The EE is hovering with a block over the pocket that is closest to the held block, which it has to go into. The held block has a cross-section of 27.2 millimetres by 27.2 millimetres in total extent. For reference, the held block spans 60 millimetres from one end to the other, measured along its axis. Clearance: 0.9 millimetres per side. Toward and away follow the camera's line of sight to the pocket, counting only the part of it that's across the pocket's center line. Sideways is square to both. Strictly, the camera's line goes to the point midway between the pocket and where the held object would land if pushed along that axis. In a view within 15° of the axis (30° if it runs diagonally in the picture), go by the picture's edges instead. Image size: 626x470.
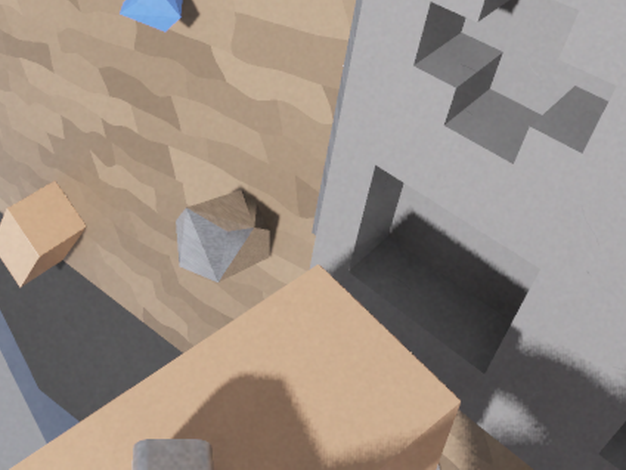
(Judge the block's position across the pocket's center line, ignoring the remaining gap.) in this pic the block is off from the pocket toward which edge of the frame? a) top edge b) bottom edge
b

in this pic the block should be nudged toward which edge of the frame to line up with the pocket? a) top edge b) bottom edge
a

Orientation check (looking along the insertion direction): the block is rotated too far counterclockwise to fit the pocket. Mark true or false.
True

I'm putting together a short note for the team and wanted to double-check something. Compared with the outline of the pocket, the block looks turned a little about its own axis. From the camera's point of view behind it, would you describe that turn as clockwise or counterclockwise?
Counterclockwise

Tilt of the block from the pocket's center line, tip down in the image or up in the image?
down

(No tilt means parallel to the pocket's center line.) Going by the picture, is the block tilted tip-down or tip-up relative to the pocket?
tip-down

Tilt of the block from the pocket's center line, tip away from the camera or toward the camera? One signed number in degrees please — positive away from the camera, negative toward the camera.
-7

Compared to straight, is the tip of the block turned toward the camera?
Yes

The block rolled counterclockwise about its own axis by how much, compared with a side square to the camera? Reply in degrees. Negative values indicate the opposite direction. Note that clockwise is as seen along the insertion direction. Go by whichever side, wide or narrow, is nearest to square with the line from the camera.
+18

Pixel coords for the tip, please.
(375, 373)

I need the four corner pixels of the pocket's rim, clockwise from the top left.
(375, 164), (540, 269), (484, 374), (348, 271)

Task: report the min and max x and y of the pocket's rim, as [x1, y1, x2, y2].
[348, 164, 540, 374]

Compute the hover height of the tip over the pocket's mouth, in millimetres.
20 mm

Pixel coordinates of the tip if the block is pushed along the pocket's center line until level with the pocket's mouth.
(447, 299)
